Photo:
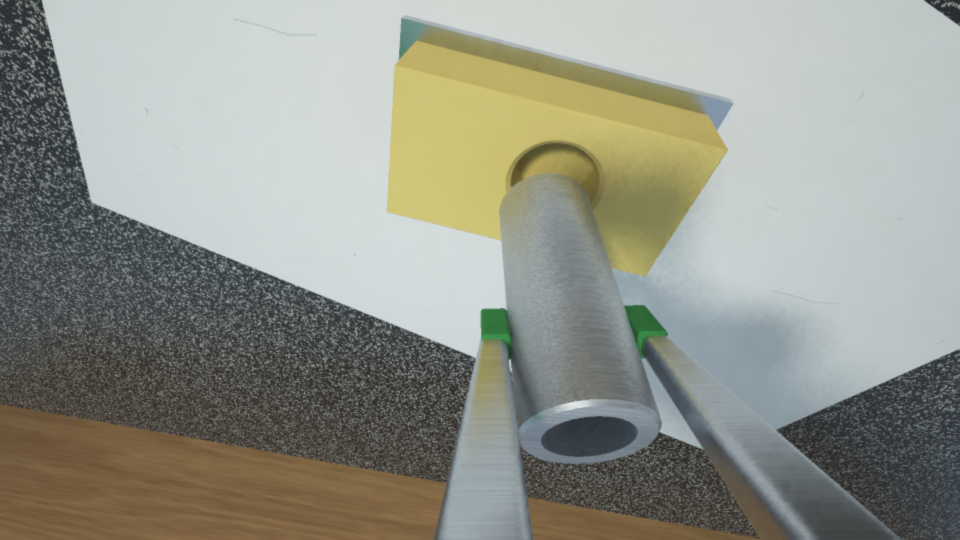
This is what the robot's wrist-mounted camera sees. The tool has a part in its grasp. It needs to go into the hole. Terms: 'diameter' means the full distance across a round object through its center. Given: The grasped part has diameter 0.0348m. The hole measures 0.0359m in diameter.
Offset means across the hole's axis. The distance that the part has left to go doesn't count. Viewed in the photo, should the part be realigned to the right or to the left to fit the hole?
Right
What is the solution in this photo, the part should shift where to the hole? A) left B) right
B
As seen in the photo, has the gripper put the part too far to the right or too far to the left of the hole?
It has put it too far to the left.
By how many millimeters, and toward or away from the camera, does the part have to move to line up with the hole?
3 mm toward the camera.
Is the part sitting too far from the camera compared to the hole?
Yes
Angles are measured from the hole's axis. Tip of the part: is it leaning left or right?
Left.
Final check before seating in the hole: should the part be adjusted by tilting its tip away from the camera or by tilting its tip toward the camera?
It should be adjusted by tilting its tip 4° away from the camera.
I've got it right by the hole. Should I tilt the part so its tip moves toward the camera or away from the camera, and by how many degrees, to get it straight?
Tip away from the camera, 4°
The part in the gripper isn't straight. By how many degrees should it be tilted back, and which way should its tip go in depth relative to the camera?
4°, tip away from the camera
